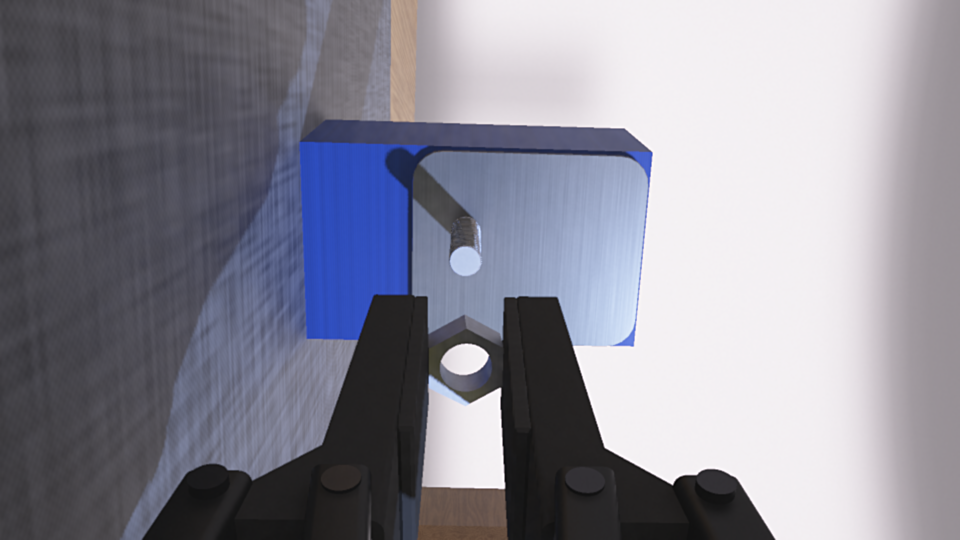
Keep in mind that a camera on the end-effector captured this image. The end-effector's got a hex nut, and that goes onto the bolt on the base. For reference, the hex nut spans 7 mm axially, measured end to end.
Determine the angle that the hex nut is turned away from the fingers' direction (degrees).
7°

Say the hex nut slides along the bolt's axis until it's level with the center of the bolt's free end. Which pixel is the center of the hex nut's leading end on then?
(465, 262)

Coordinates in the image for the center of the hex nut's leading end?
(464, 351)

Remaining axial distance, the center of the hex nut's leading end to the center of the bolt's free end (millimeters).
53.3 mm

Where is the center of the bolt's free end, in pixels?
(465, 261)

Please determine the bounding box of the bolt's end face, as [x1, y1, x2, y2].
[449, 246, 480, 276]

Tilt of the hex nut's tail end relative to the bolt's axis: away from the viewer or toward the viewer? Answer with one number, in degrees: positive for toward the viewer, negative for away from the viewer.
0

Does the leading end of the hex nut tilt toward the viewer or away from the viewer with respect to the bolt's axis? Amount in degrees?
0°

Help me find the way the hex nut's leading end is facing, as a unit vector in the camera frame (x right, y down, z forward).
[-0.07, -0.32, 0.95]
